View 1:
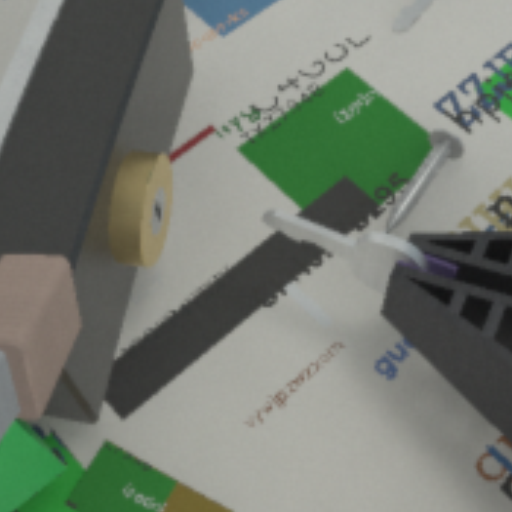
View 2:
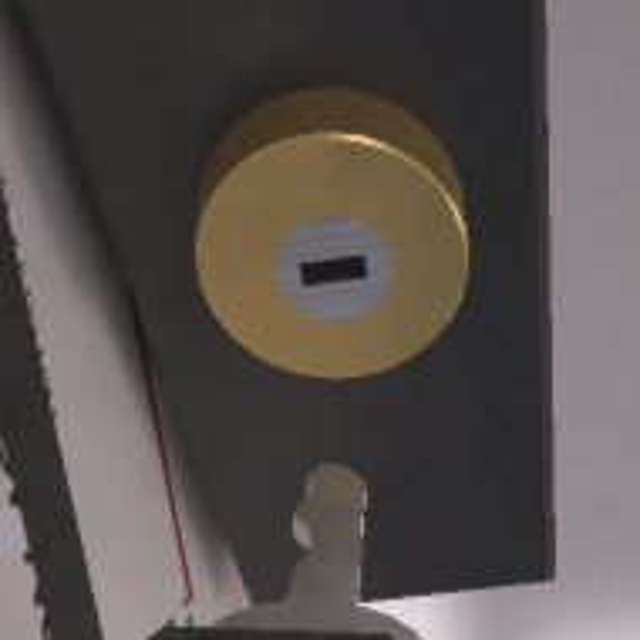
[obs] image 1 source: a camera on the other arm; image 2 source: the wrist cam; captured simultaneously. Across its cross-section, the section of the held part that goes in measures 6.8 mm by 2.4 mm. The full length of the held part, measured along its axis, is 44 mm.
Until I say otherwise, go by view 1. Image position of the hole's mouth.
(158, 211)
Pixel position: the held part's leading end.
(264, 215)
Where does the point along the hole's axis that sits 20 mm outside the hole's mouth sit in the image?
(233, 221)
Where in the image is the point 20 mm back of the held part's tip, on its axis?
(335, 244)
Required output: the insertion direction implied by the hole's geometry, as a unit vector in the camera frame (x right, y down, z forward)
[-0.99, -0.12, 0.03]
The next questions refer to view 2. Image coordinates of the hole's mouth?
(333, 270)
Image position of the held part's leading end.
(332, 475)
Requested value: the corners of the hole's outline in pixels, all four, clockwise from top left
(298, 263), (364, 254), (368, 277), (303, 286)
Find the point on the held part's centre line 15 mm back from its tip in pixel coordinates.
(323, 557)
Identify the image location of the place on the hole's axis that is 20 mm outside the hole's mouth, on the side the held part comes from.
(335, 396)
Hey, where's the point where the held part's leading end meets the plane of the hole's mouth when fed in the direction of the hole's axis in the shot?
(329, 299)
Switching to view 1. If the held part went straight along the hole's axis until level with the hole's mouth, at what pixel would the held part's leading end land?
(161, 202)
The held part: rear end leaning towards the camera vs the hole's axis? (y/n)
Yes
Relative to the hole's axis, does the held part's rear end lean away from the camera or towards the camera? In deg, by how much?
7° towards
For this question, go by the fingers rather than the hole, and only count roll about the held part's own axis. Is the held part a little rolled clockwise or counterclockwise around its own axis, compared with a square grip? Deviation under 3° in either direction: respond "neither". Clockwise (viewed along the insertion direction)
neither
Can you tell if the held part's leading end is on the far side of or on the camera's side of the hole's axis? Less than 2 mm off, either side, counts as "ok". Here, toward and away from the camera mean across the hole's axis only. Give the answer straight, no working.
Far side
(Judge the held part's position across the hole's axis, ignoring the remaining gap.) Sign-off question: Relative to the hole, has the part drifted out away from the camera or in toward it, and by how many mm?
Out away from the camera, 2.7 mm
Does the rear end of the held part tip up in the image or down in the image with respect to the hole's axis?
Down
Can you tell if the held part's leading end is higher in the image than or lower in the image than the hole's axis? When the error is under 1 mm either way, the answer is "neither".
Higher
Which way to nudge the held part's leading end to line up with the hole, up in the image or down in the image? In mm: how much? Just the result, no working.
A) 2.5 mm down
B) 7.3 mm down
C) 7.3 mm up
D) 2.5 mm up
A
